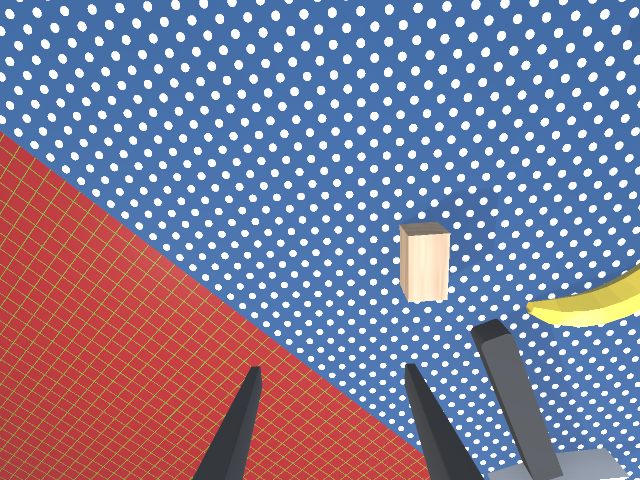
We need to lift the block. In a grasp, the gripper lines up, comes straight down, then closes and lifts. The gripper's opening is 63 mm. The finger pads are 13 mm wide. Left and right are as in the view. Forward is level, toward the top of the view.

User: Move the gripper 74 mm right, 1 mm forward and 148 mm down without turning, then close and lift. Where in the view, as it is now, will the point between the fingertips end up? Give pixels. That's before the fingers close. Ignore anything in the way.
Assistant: (417, 254)

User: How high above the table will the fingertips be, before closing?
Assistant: 9 mm

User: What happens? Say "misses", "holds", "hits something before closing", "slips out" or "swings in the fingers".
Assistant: holds

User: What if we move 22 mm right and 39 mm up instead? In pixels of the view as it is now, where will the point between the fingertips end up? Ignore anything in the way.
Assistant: (400, 454)

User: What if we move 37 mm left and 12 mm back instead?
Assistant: (250, 395)
